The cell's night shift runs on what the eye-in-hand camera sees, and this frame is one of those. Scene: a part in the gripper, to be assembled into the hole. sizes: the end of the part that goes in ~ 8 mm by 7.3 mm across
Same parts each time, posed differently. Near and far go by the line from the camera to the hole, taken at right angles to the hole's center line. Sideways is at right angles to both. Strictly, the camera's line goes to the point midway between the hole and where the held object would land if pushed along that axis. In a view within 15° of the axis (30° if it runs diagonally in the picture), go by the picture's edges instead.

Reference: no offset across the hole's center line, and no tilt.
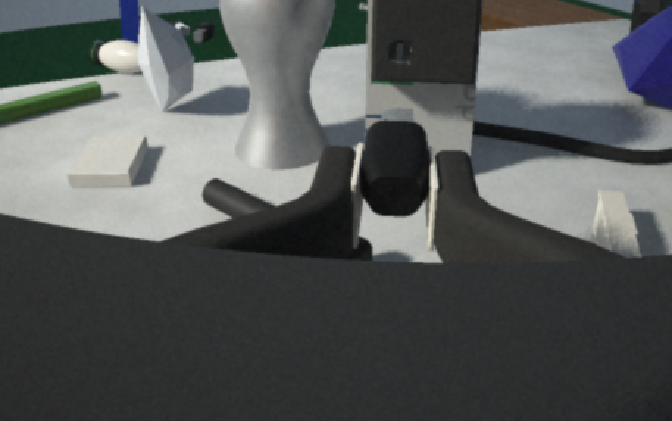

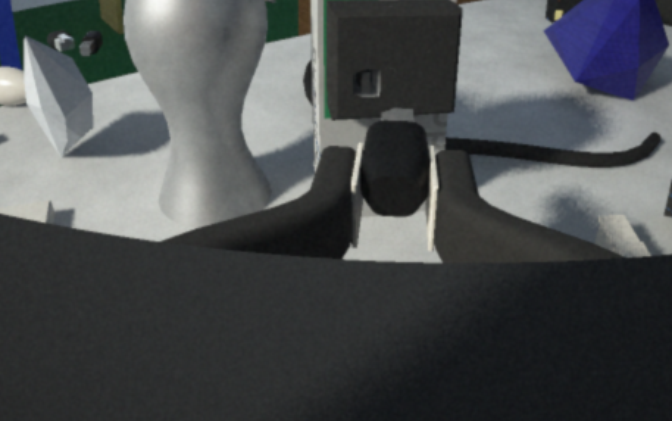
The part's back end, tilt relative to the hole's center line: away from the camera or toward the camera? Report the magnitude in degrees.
Toward, 9°

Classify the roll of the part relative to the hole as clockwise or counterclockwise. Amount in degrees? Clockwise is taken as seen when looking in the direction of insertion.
0°
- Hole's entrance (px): (366, 83)
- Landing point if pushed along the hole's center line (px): (374, 80)
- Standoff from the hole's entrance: 28 mm

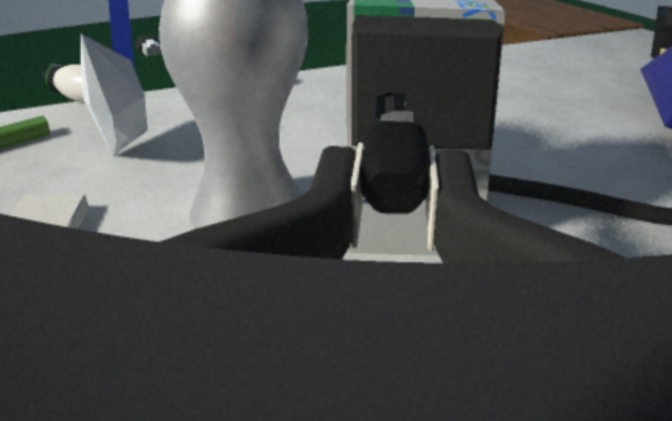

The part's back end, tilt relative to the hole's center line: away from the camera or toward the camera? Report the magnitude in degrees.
Toward, 2°

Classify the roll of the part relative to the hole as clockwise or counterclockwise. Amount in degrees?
0°

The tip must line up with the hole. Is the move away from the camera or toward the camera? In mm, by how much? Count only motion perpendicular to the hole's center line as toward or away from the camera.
0 mm
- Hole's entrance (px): (389, 108)
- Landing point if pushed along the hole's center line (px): (397, 110)
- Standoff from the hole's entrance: 10 mm

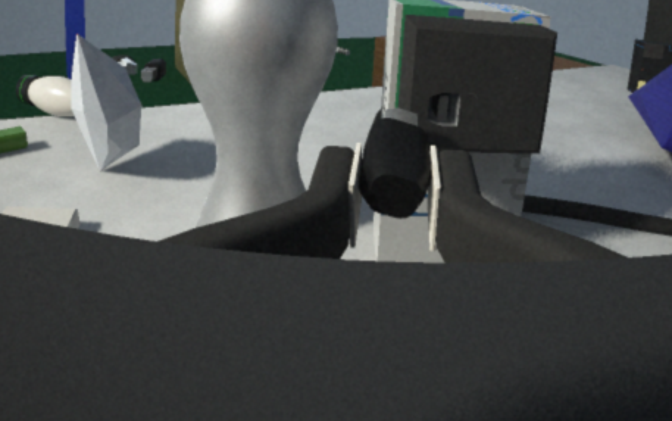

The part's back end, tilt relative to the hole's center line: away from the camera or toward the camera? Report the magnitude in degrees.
Away, 2°

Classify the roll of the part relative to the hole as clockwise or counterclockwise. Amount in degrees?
Clockwise, 14°
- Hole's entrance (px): (443, 109)
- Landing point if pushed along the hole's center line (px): (395, 117)
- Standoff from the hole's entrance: 5 mm

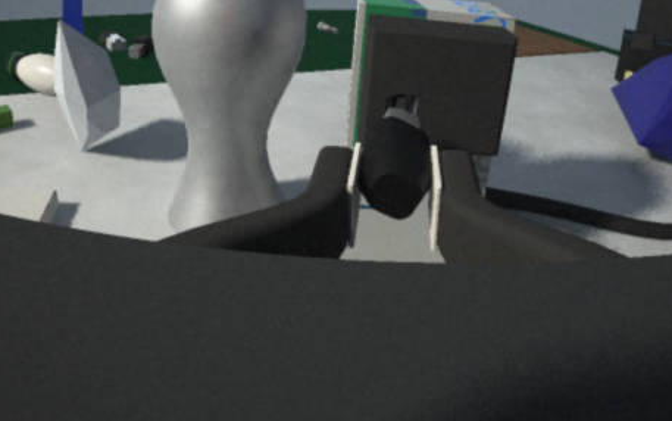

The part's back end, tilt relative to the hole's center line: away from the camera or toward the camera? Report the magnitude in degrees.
Away, 1°

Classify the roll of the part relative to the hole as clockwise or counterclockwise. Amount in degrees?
Clockwise, 23°

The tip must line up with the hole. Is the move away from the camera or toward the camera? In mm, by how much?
0 mm
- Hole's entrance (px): (400, 110)
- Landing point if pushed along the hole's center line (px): (394, 112)
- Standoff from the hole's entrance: 8 mm

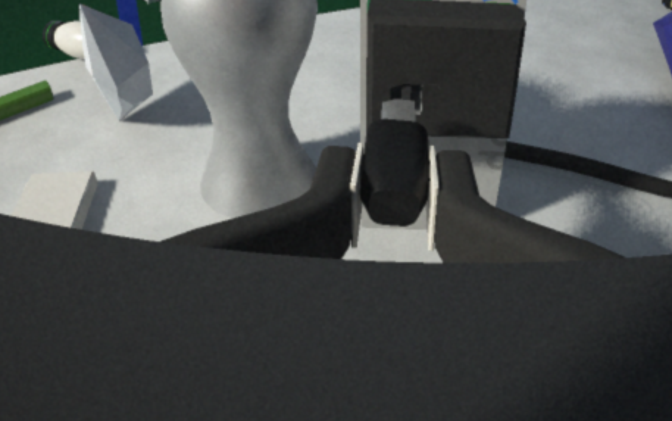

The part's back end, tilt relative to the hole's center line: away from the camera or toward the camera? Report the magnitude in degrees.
0°

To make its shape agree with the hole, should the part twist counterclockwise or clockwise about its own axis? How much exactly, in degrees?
Counterclockwise, 4°

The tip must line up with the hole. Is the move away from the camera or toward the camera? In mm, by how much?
0 mm
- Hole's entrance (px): (405, 99)
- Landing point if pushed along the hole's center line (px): (397, 97)
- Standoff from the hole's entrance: 8 mm

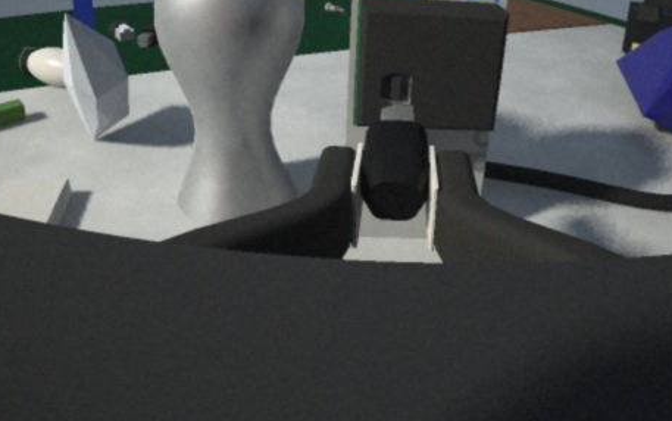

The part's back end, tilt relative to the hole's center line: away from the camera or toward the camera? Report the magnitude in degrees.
Away, 2°

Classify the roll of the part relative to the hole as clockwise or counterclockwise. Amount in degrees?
Counterclockwise, 2°

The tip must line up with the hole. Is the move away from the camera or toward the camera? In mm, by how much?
Toward, 3 mm
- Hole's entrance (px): (395, 88)
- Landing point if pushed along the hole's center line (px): (394, 100)
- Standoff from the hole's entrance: 13 mm

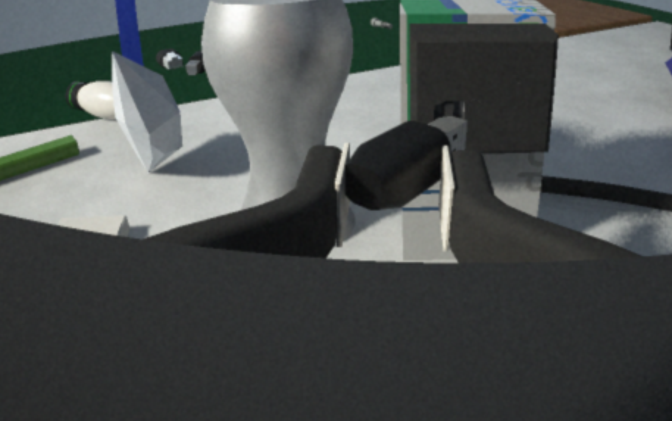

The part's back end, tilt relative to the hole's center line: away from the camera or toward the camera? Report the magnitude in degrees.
Toward, 11°

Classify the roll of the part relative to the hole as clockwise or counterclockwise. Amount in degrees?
Clockwise, 3°

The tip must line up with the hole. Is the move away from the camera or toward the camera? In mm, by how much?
Away, 1 mm
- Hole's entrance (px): (449, 116)
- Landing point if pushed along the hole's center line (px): (448, 111)
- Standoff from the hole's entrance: 13 mm
